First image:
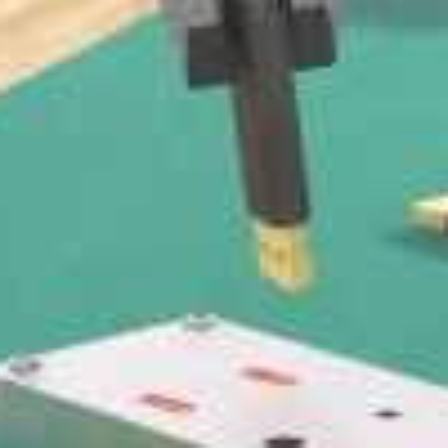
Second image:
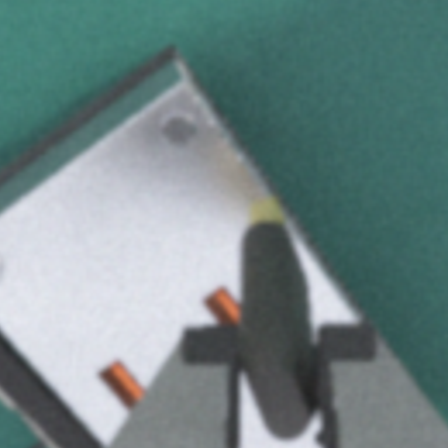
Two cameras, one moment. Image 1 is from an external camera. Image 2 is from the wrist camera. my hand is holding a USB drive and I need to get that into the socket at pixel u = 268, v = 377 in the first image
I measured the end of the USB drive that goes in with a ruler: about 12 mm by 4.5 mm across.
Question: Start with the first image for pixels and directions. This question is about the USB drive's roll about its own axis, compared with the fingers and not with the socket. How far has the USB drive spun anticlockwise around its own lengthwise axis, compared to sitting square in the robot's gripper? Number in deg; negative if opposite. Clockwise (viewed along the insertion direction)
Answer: 18
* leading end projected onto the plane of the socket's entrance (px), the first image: [287, 344]

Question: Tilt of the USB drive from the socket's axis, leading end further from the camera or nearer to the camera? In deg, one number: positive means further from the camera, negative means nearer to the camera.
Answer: 7

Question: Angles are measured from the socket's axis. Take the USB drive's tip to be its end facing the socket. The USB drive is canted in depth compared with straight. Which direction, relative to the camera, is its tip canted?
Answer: Away from the camera
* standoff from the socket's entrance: 12 mm

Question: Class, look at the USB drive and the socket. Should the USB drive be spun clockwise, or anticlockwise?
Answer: anticlockwise
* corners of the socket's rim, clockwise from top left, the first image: [233, 372], [255, 366], [303, 381], [281, 387]
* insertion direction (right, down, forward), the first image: [0.02, 0.92, 0.40]
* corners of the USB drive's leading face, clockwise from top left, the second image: [248, 203], [275, 195], [299, 259], [273, 267]
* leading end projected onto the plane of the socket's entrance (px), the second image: [264, 210]
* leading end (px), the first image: [287, 278]
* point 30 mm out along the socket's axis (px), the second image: [254, 391]
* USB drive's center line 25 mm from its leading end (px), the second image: [276, 303]

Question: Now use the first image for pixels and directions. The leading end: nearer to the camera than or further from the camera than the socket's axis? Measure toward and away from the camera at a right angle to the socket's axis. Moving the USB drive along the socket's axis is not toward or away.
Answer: further

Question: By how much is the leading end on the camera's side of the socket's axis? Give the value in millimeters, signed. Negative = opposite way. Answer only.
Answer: -20
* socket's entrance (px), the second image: [232, 318]
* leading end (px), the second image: [274, 232]

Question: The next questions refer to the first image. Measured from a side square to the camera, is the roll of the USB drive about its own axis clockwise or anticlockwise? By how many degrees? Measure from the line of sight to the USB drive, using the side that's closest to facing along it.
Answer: Unclear from this view: somewhere between 4° anticlockwise and 35° anticlockwise. A closer look or another angle would help.

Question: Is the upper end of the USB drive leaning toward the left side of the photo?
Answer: Yes

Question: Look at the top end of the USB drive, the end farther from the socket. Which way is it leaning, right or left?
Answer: Left
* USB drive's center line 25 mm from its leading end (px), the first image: [269, 144]
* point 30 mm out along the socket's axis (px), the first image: [267, 206]

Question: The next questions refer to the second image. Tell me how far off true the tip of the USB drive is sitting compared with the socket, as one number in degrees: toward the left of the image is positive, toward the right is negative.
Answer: -9°

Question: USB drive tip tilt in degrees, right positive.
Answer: 9
